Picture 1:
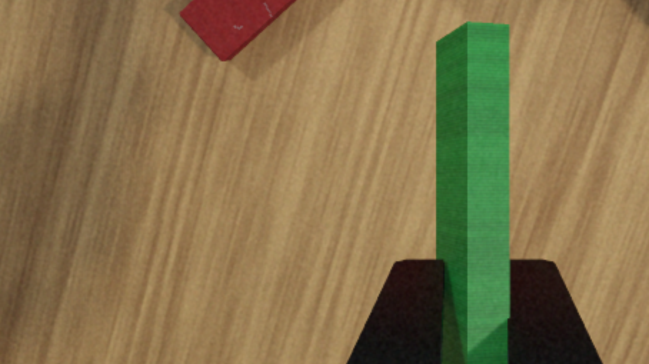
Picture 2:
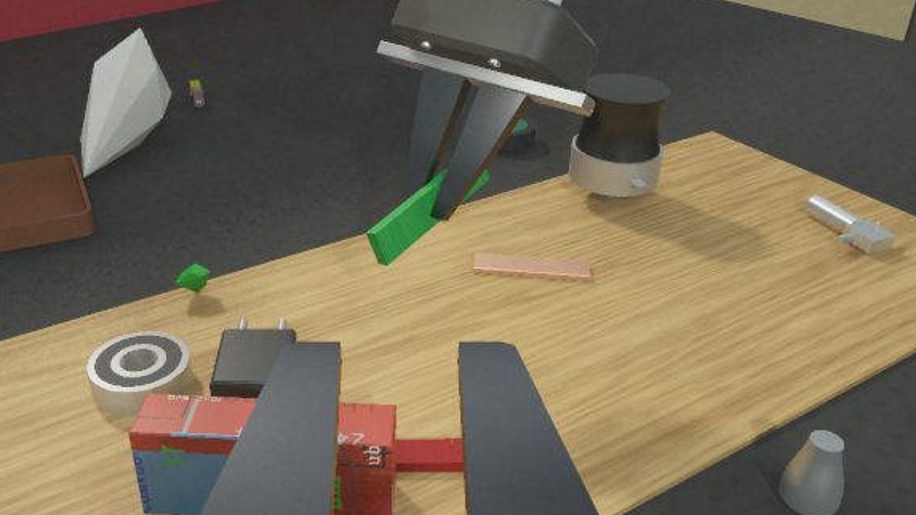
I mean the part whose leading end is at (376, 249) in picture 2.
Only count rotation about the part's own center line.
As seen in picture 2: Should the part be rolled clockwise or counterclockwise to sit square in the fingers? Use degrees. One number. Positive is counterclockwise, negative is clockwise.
-18

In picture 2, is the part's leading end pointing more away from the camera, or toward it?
toward
